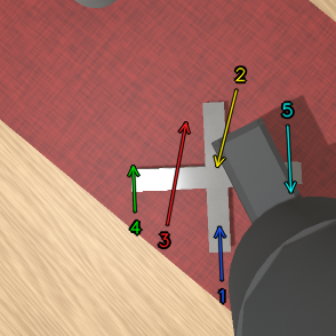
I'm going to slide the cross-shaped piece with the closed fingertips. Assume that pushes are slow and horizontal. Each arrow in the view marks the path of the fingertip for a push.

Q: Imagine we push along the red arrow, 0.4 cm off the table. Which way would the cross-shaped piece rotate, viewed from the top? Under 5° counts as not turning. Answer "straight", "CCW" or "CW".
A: CW

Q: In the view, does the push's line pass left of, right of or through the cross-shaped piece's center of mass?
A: Left of it

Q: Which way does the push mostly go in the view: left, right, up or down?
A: up

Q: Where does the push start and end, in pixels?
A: From (167, 224) to (185, 123)
